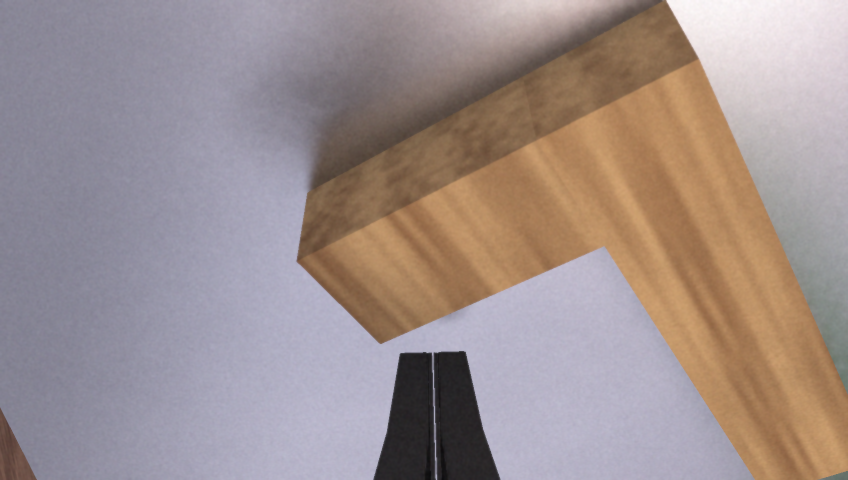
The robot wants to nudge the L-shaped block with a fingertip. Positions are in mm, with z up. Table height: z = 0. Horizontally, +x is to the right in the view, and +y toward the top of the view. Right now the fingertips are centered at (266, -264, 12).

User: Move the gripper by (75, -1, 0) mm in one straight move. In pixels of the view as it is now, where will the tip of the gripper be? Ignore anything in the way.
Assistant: (827, 377)

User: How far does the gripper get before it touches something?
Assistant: About 39 mm

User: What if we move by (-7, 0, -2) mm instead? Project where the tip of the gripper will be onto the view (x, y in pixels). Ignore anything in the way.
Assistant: (397, 369)

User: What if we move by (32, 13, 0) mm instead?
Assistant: (612, 331)

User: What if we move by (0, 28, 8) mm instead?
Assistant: (436, 304)

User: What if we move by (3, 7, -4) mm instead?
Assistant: (449, 338)
